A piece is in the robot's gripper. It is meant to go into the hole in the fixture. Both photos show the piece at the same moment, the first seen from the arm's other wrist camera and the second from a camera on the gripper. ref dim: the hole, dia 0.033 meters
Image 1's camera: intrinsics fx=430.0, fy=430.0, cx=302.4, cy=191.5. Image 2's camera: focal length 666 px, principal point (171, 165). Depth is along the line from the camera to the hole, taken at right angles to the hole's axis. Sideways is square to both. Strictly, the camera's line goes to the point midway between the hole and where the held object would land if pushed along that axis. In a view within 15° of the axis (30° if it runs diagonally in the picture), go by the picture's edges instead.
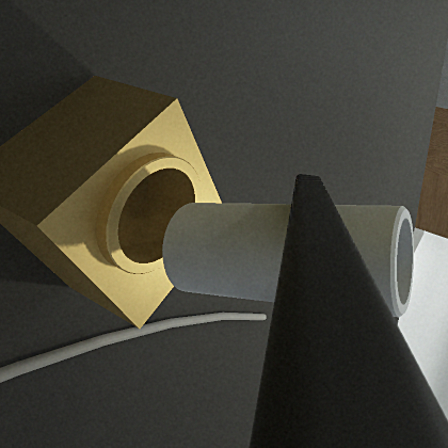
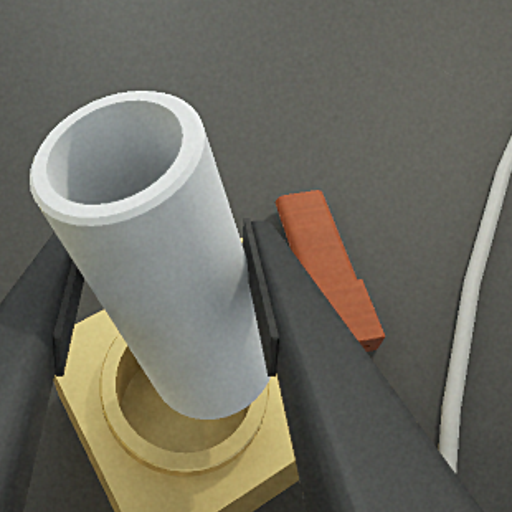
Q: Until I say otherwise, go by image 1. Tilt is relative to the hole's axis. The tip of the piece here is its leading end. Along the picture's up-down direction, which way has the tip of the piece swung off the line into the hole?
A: Downward

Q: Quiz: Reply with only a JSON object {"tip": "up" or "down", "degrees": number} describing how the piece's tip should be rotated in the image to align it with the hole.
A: {"tip": "up", "degrees": 17}

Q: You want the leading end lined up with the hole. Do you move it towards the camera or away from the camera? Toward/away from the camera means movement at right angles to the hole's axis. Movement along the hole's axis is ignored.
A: Towards

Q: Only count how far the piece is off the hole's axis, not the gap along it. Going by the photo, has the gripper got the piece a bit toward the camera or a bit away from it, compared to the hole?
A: A bit away from the camera, 4 mm.
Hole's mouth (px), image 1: (160, 216)
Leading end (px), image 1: (193, 246)
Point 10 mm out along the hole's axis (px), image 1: (183, 226)
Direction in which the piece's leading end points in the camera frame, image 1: [-0.91, 0.00, 0.40]
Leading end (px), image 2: (211, 356)
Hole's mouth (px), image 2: (184, 380)
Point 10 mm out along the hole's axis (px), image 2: (185, 364)
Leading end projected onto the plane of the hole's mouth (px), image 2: (208, 380)
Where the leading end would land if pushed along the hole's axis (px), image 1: (160, 231)
